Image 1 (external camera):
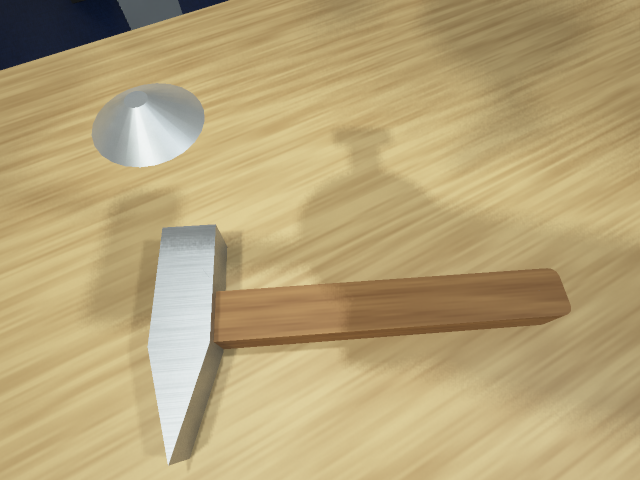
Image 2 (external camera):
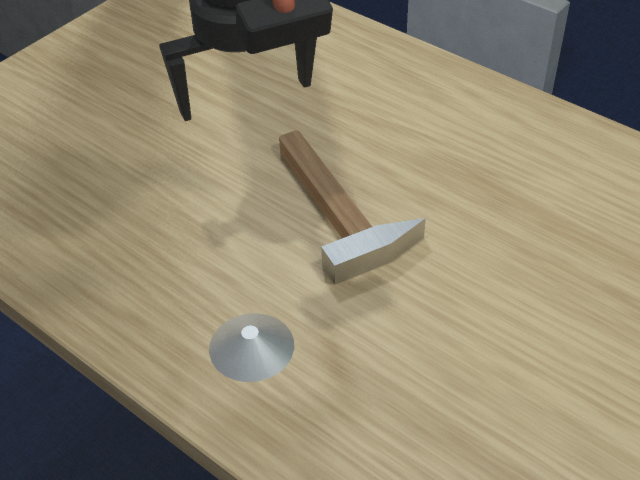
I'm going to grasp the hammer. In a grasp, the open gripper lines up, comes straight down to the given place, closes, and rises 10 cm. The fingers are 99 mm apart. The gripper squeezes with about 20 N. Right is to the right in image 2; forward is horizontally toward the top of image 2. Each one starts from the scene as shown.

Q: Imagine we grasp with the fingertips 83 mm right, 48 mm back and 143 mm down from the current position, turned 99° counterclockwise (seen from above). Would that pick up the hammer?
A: Yes.

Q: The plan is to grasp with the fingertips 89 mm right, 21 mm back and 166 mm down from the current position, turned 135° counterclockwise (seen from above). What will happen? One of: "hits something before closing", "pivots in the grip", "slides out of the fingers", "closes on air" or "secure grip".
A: hits something before closing

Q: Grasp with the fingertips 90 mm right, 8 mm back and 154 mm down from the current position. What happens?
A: It's held firmly, and lifts cleanly.

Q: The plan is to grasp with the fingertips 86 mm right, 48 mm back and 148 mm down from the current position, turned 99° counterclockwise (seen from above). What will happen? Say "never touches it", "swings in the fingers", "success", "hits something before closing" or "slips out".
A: success
